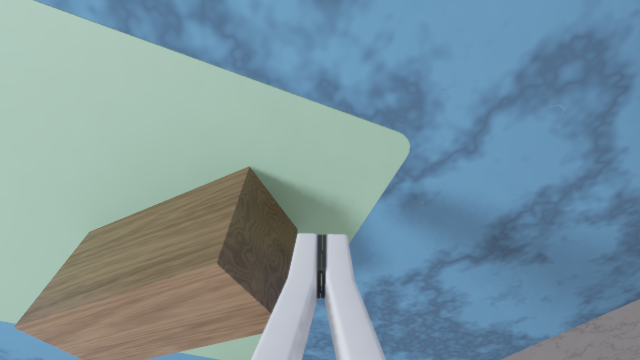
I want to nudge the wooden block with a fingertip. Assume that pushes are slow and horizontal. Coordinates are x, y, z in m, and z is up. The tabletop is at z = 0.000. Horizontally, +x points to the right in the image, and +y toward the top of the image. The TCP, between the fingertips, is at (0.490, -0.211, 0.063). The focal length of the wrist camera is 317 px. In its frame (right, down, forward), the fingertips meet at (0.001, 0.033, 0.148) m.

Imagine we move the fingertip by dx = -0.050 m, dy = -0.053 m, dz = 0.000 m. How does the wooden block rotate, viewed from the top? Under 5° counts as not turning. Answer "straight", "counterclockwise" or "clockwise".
clockwise
